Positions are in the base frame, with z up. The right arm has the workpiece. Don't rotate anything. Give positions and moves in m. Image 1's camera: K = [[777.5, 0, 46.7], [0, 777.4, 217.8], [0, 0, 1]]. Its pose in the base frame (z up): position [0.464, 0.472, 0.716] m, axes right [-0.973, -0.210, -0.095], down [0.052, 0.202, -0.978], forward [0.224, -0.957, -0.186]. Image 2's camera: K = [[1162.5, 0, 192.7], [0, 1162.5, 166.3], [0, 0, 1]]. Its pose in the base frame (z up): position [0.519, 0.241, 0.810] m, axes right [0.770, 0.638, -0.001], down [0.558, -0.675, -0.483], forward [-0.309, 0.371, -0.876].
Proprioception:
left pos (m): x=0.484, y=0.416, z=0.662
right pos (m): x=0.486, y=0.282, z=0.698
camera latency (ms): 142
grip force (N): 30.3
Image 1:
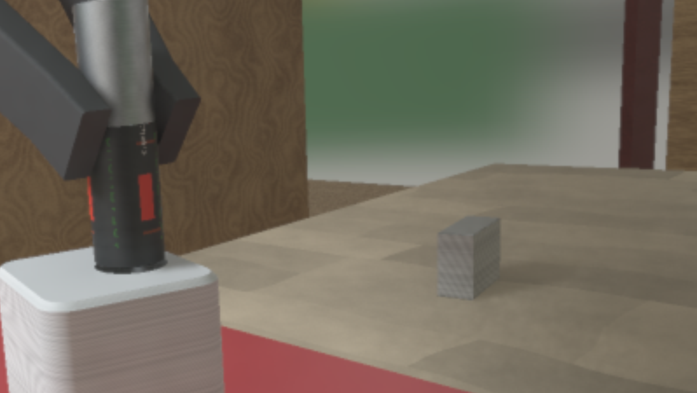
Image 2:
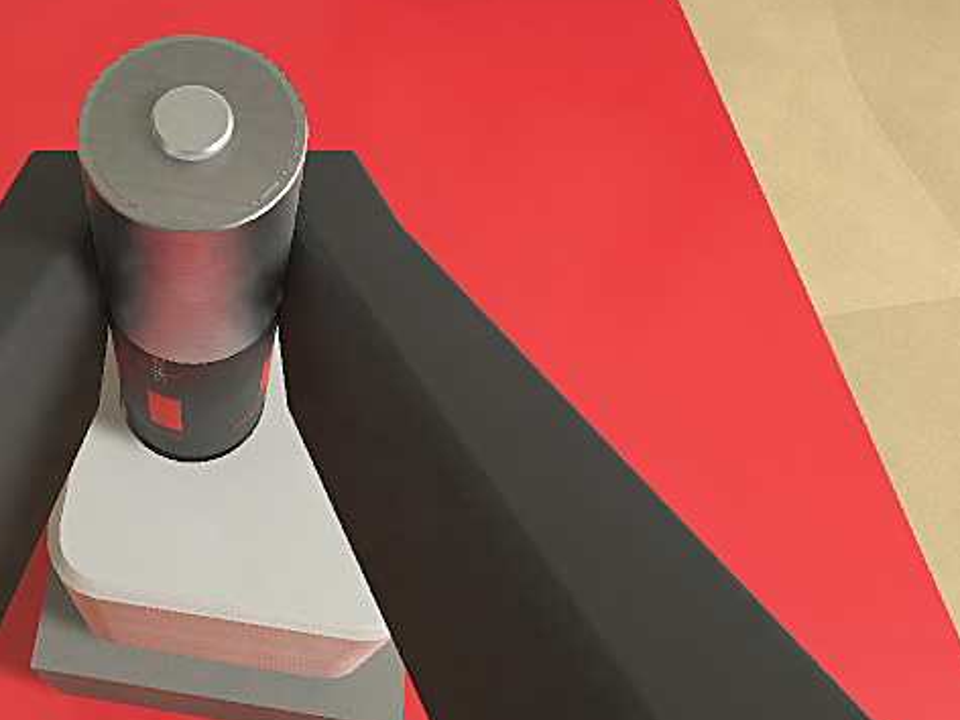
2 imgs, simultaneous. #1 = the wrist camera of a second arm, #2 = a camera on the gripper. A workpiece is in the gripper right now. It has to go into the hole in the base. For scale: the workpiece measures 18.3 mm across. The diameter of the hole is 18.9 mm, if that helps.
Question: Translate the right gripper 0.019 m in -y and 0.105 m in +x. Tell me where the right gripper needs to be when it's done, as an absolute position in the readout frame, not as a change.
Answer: x=0.591, y=0.263, z=0.698
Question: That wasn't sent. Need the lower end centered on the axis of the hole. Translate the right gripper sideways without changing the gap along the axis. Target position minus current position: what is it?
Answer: x=0.000, y=0.000, z=0.000
